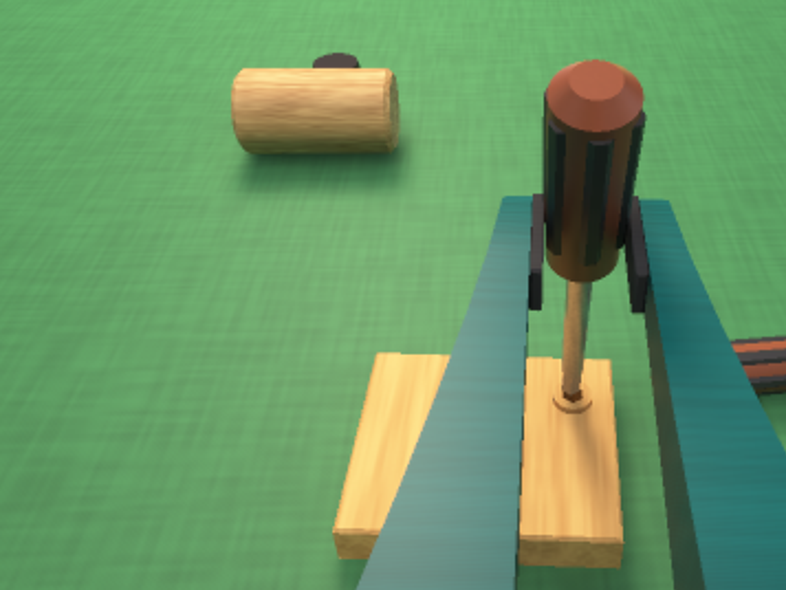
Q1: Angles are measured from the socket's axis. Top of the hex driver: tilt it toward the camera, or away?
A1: Away
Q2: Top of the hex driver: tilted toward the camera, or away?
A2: Toward
